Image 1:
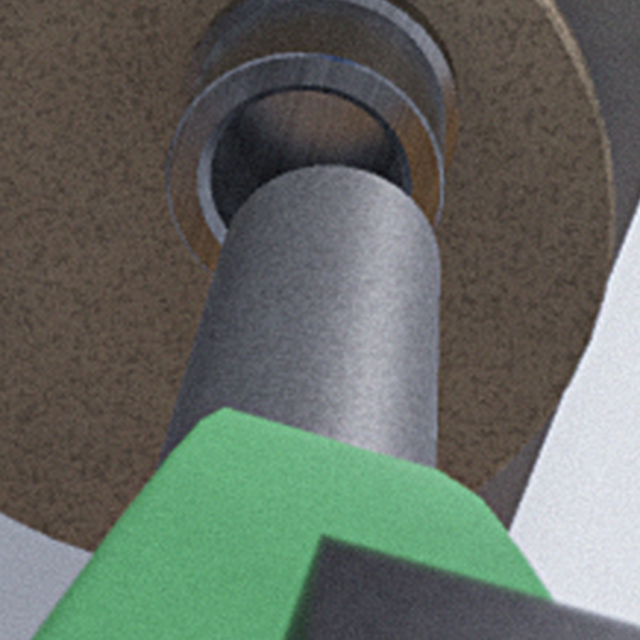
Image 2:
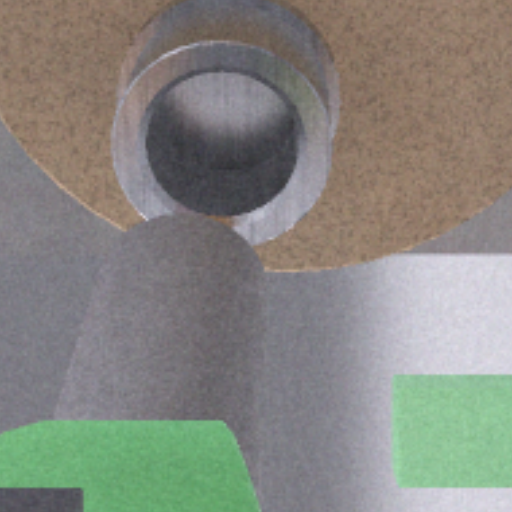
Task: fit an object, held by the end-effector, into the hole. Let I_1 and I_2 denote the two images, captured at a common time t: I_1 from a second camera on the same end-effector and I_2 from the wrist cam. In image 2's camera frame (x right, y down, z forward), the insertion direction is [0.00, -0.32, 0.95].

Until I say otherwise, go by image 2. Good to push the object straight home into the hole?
No. Shift the object 2.3 mm right and 8.4 mm towards the camera. Then push it straight in.
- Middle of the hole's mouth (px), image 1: [304, 185]
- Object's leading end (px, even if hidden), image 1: [331, 259]
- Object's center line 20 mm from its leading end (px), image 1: [318, 345]
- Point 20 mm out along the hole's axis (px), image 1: [291, 250]
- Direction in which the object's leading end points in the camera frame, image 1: [0.00, -0.32, 0.95]
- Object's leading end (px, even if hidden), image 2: [184, 286]
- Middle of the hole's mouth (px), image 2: [221, 148]
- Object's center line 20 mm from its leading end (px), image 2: [172, 353]
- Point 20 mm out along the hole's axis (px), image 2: [215, 192]
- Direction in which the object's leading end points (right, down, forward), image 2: [0.00, -0.32, 0.95]
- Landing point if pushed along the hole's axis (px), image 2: [200, 193]
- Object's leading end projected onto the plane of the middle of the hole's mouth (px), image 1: [350, 140]
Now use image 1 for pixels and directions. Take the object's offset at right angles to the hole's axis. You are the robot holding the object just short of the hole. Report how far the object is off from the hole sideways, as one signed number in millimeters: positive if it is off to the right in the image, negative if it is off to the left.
+4.7 mm
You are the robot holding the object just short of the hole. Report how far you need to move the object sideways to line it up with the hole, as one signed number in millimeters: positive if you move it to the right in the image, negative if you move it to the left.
-4.7 mm
